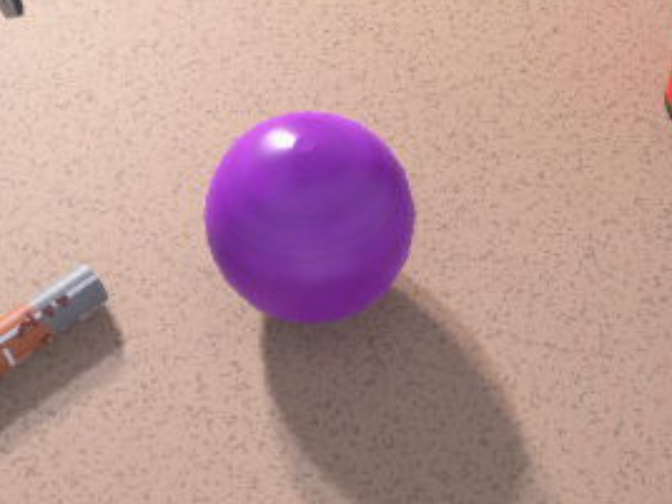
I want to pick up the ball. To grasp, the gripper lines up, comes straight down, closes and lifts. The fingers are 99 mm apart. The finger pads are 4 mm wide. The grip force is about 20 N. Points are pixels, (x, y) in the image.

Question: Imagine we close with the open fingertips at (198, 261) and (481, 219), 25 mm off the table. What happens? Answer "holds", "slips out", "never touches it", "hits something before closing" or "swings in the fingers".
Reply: holds
